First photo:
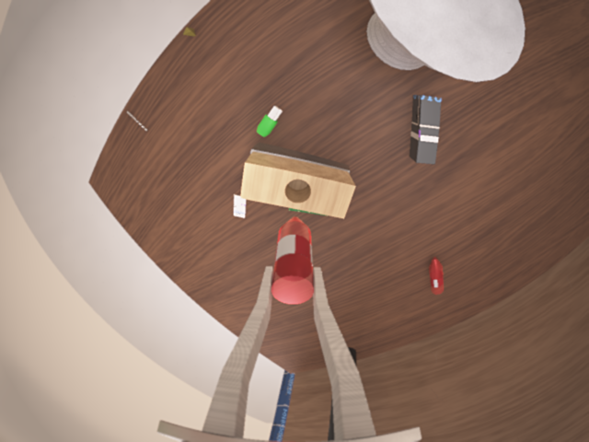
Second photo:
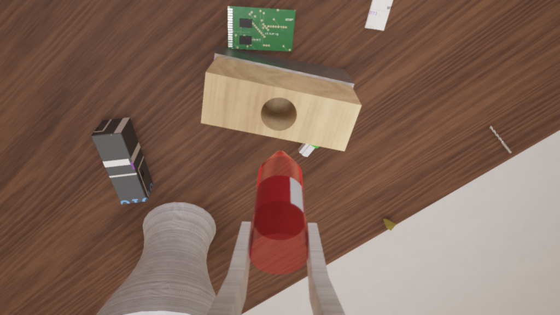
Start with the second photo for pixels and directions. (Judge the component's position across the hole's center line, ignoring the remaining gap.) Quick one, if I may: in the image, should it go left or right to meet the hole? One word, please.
left
